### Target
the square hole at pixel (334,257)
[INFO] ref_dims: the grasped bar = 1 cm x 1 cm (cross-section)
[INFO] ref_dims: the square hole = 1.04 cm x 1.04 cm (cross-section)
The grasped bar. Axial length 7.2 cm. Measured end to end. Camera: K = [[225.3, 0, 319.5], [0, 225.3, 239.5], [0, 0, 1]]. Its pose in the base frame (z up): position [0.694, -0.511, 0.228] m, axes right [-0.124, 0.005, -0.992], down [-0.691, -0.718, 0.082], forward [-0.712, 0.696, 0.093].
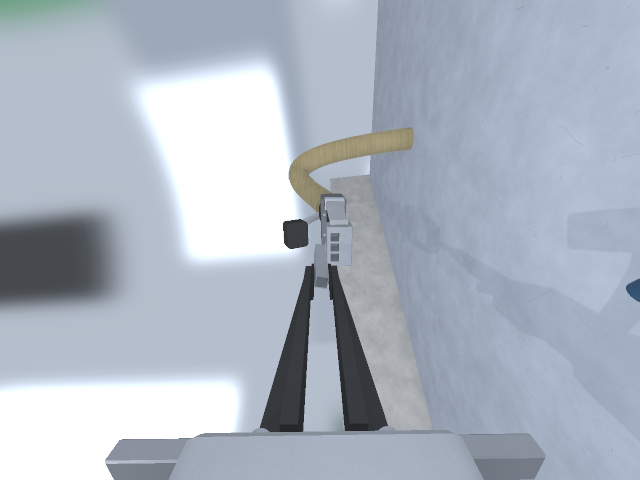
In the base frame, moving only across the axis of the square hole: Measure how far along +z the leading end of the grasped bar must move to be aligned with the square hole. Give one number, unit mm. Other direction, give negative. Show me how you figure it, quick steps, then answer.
Move right ≈ 15.6 mm, along [-0.02, 0.07, -1.00]
Move to the far side ≈ 24.6 mm, along [-0.89, -0.45, -0.01]
z: 15.6 × -1.0 + 24.6 × -0.01 = -15.8 mm
=> -15.8

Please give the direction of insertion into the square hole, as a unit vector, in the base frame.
[-0.45, 0.89, 0.07]

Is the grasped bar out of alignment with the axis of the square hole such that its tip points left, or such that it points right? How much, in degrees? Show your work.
Tip at (319, 248)
50 mm back along its center line: (320, 269)
If it were straight, that would be at (320, 270)
The difference has a component of 0.8 px right
At about 1.19 px/mm, that's 0.8 / 1.19 = 0.7 mm
Its tail end leans asin(0.7 / 50) = 1° that way, so its tip points left
=> 1° left

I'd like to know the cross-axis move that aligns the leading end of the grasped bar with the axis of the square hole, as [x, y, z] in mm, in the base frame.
[-22.3, -10.0, -15.8]

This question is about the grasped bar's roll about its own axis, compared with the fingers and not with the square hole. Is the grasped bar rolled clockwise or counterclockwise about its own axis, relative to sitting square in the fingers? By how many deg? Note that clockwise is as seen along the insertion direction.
Unclear from this view: probably between 28° clockwise and 3° counterclockwise. A closer look or another angle would help.

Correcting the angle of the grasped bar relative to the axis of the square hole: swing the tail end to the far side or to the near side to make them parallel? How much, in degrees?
1° to the far side

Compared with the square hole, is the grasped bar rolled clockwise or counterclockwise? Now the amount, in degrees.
Unclear from this view: probably between 16° clockwise and 15° counterclockwise. I'd look again from closer, or from another side.

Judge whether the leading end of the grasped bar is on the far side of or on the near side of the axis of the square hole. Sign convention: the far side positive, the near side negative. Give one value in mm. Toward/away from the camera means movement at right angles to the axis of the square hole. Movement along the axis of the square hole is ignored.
-24.6

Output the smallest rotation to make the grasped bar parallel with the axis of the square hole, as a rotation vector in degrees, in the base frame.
[-1, 0, -1]
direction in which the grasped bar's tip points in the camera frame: [-0.02, -0.31, 0.95]
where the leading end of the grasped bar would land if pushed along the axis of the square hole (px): (319, 239)
